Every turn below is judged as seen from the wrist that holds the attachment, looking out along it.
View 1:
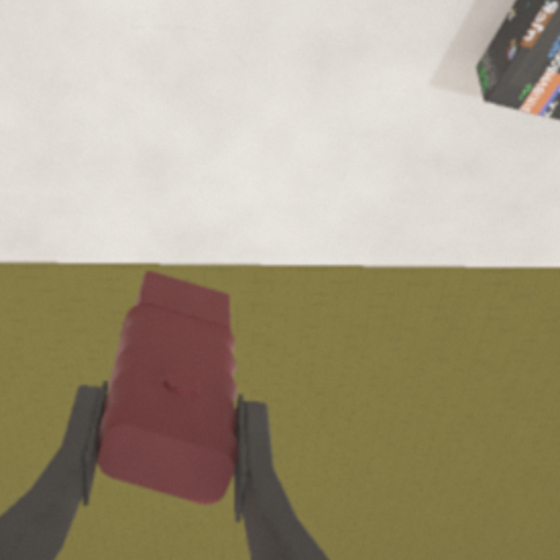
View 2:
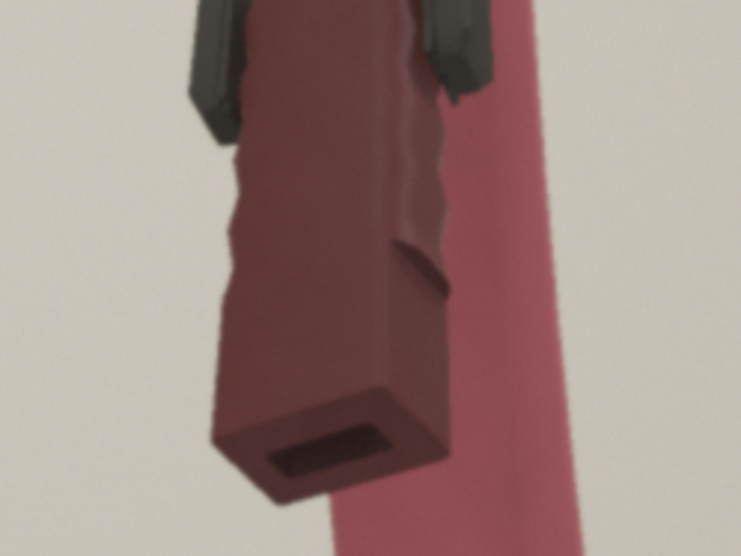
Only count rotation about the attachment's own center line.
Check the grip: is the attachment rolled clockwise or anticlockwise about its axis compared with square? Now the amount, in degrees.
Clockwise, 12°
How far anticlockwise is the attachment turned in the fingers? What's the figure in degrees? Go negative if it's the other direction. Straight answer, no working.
-12
